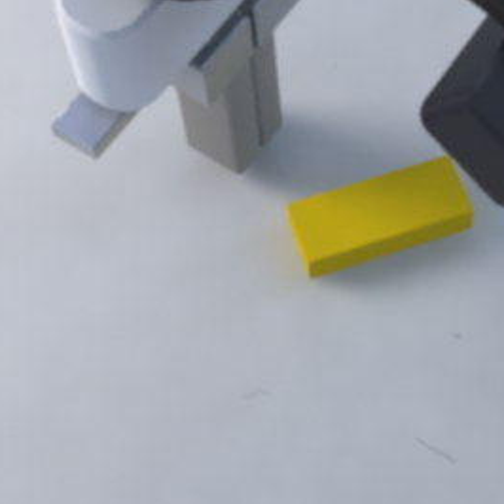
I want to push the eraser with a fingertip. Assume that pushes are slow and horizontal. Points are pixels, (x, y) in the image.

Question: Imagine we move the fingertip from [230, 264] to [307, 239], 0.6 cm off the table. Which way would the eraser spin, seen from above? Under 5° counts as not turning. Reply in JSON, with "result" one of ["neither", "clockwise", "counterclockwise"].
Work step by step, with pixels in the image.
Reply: In the image, it goes mostly right.
The center of mass is at [380, 216].
The push's line passes through the center of mass.
Pushing right, through the center of mass, slides it with almost no turn.
Answer: {"result": "neither"}
